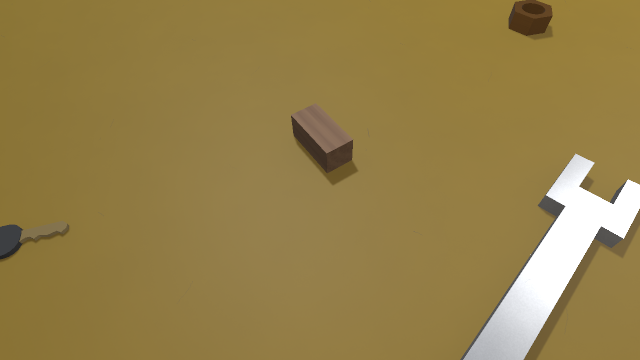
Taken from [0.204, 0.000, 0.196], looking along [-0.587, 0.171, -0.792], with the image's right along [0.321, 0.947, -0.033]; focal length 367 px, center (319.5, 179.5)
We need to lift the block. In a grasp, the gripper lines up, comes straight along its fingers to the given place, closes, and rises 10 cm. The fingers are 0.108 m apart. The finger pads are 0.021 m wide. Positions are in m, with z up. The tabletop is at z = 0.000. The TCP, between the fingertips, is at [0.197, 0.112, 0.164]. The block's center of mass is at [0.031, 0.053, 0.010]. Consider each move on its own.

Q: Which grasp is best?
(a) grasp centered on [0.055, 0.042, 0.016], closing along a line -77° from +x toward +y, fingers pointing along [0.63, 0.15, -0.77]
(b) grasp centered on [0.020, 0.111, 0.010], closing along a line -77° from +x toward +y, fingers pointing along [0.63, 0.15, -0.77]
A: (a)

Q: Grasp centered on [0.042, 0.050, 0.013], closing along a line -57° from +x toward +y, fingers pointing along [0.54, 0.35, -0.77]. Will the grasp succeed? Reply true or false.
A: true

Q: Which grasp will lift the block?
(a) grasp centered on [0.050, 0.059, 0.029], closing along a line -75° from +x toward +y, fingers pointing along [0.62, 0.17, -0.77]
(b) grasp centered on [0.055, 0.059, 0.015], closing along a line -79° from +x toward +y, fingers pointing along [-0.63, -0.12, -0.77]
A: (b)

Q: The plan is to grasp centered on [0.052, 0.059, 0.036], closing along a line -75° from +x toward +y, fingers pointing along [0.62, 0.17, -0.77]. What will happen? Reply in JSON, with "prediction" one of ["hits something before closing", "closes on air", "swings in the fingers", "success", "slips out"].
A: {"prediction": "closes on air"}

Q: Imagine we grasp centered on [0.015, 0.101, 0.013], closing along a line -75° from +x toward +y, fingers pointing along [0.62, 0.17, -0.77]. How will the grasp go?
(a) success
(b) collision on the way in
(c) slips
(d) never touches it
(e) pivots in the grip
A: b

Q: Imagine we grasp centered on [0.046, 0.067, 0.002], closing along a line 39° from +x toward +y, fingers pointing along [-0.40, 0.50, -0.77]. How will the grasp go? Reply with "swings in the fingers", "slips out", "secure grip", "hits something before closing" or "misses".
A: hits something before closing
